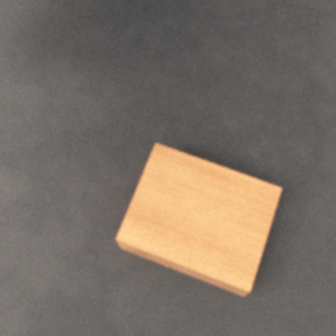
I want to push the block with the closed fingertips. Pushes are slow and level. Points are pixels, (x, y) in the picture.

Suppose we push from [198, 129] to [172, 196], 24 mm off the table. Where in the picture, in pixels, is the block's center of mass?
[199, 219]

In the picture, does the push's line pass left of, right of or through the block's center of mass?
Left of it

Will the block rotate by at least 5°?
Yes.
